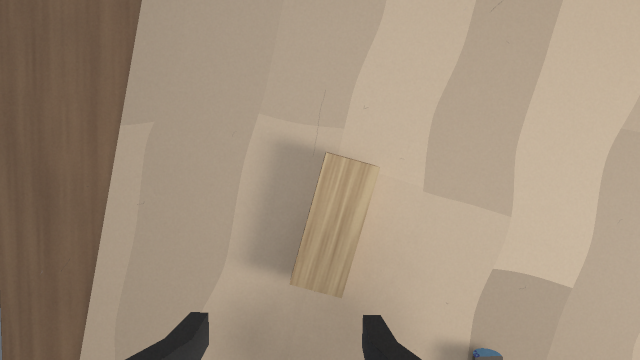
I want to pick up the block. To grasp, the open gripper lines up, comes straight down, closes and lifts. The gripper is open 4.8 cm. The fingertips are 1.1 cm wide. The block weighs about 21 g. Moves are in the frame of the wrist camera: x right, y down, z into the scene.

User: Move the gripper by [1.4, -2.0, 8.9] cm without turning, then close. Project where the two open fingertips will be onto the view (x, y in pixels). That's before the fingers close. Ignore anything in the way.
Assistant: [280, 229] and [369, 230]

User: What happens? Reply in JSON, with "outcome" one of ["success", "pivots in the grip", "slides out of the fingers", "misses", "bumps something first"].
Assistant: {"outcome": "success"}

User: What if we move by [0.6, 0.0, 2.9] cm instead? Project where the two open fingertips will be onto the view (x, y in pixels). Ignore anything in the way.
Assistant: [245, 300] and [369, 302]
